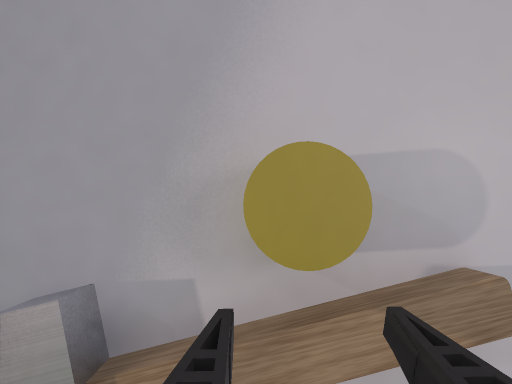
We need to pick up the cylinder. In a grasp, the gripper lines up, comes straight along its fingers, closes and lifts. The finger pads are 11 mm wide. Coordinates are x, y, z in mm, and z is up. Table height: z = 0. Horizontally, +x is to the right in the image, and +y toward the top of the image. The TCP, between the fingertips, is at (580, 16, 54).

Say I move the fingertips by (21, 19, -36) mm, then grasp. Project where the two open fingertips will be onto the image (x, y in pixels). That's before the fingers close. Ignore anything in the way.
(284, 251) and (393, 250)

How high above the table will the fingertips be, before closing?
18 mm

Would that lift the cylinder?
No.

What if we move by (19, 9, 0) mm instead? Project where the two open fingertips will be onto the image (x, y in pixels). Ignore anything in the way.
(292, 295) and (440, 293)

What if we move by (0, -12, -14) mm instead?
(235, 343) and (368, 341)

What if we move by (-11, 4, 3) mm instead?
(199, 313) and (354, 311)

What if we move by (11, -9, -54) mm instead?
(261, 302) and (360, 301)

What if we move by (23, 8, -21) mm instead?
(294, 284) and (417, 282)
